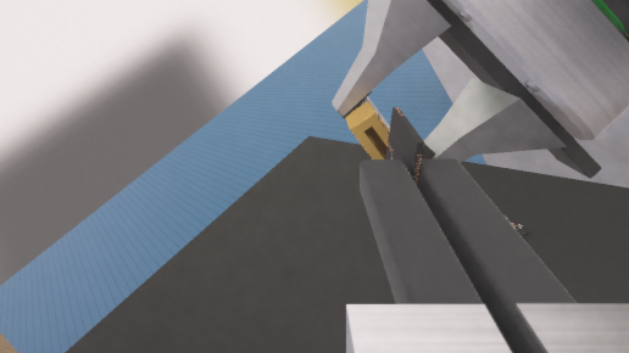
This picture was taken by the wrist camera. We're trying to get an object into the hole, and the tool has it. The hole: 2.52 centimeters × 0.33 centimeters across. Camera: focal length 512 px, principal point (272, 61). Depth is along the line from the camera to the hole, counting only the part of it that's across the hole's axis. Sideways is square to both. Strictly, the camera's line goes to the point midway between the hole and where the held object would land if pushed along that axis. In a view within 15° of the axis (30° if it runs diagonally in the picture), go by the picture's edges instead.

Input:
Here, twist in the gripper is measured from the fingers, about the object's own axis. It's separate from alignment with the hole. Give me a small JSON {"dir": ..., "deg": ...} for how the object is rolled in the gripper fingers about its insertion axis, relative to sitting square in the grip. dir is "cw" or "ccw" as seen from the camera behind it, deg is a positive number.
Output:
{"dir": "cw", "deg": 7}
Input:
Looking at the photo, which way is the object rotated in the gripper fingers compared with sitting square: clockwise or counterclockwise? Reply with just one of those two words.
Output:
clockwise
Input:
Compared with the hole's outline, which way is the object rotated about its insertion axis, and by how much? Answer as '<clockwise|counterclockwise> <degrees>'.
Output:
clockwise 42
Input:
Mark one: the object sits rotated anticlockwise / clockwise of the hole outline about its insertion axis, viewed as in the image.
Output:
clockwise
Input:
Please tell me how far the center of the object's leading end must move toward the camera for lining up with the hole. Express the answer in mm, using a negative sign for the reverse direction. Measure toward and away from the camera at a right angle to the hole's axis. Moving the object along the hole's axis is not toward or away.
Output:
-5.2
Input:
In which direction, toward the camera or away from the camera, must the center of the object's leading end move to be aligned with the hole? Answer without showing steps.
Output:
away
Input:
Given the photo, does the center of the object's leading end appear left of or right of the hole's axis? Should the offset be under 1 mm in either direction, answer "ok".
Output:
right
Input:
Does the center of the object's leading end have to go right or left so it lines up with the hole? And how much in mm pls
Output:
left, 3.0 mm
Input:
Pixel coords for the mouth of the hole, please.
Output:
(388, 157)
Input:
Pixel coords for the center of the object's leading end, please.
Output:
(390, 141)
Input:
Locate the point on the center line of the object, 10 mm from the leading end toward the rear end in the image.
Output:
(397, 153)
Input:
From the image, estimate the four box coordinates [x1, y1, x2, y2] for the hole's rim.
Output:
[363, 126, 413, 187]
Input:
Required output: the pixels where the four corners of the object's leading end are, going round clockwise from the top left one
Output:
(392, 107), (399, 107), (388, 175), (382, 174)
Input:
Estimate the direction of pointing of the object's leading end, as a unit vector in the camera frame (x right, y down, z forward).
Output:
[0.03, -0.21, 0.98]
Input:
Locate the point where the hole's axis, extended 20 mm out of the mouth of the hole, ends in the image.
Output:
(402, 183)
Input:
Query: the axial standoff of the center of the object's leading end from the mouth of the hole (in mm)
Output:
1.2 mm
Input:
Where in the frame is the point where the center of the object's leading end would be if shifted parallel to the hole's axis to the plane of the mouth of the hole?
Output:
(390, 140)
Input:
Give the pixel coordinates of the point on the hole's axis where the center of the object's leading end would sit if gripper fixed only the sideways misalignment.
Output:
(389, 158)
